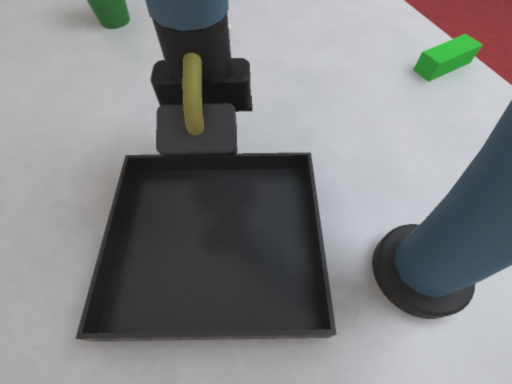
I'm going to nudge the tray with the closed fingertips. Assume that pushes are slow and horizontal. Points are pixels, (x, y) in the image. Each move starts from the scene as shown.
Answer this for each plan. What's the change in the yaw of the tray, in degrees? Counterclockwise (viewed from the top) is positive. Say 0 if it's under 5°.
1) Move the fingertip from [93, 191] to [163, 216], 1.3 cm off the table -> 0
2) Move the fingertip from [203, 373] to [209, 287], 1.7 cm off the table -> 0
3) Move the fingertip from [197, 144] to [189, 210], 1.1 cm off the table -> 10
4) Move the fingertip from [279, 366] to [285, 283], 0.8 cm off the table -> 16
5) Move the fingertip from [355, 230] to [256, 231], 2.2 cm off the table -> 0
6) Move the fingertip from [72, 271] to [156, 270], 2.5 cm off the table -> 9
